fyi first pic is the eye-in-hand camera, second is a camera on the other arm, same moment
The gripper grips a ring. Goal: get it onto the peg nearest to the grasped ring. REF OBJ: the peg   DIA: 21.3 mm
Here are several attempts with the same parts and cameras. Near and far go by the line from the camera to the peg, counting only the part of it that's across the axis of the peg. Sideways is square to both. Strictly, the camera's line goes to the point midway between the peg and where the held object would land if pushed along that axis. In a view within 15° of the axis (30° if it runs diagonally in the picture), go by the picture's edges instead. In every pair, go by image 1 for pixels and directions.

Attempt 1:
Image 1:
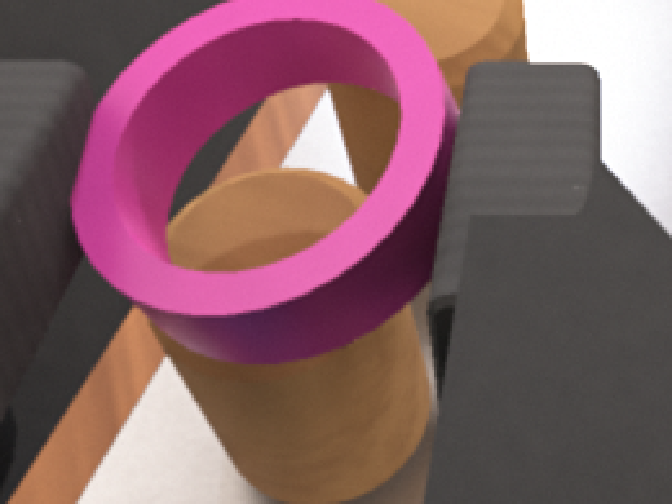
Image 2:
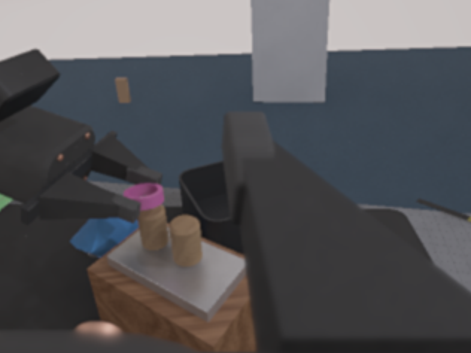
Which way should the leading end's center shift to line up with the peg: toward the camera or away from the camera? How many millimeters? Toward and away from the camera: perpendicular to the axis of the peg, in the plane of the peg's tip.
3 mm away
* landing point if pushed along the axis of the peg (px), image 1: [323, 263]

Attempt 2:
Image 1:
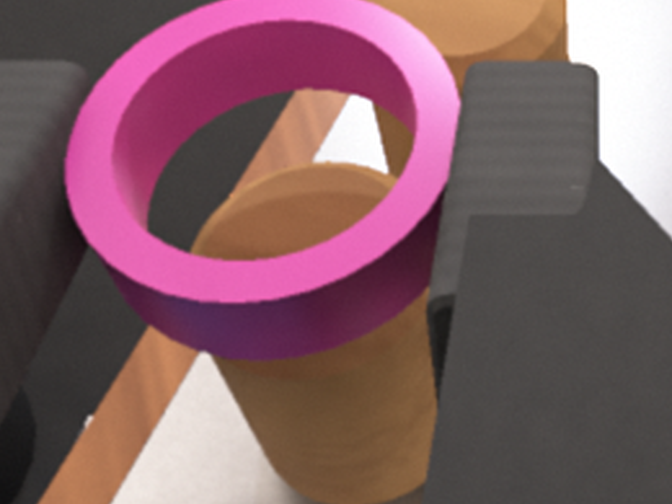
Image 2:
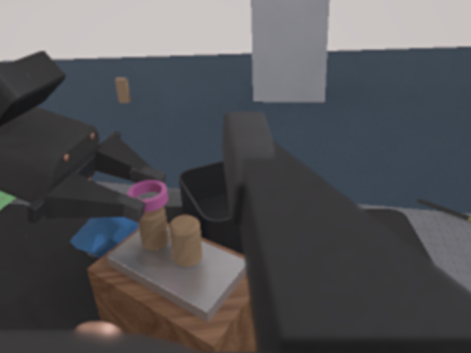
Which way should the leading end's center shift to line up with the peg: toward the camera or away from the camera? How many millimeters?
0 mm
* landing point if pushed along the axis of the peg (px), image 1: [309, 251]

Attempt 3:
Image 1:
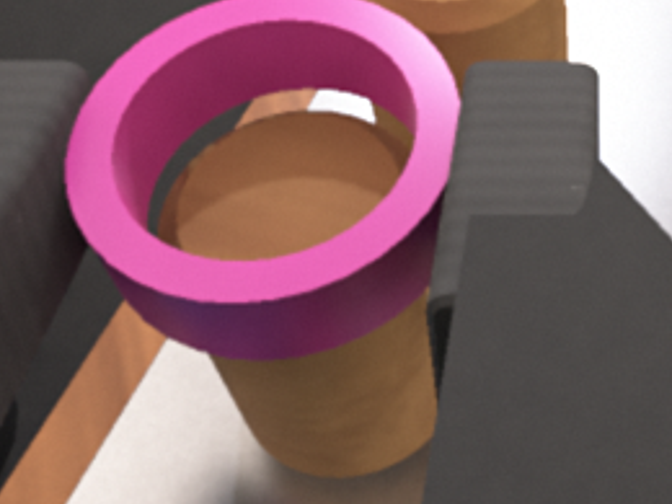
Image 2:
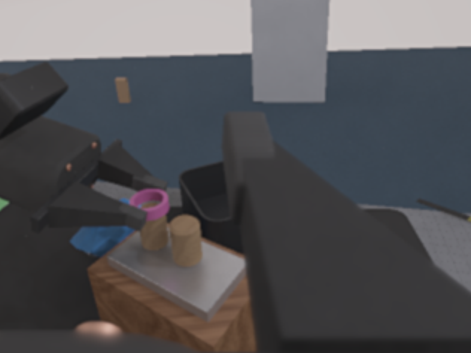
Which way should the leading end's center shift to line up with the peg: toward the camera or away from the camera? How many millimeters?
0 mm
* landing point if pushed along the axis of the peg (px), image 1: [290, 199]

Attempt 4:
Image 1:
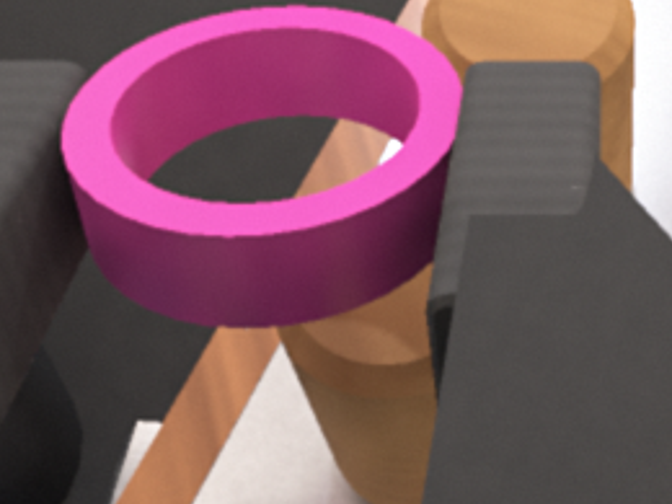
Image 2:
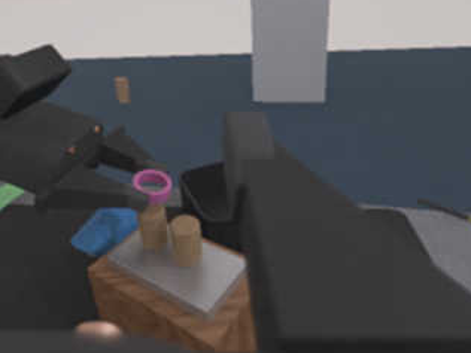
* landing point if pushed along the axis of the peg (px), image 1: [311, 275]

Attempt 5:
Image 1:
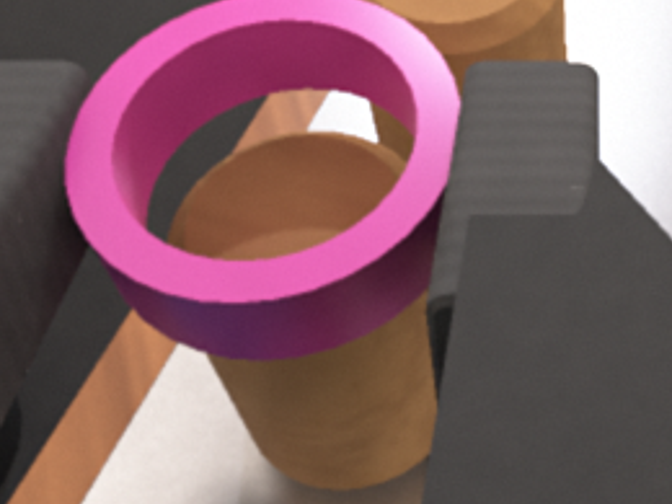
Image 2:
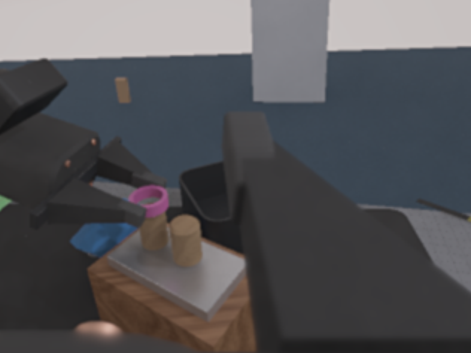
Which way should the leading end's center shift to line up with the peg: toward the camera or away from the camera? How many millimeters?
0 mm
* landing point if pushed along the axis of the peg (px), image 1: [297, 219]
